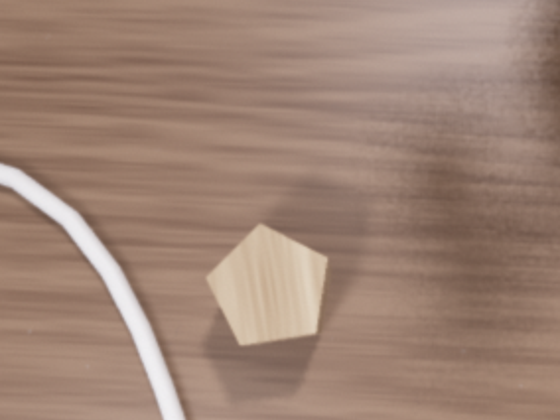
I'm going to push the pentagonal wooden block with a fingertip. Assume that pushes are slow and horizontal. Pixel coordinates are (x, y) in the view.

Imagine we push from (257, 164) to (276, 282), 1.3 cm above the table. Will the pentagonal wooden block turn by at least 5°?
No.
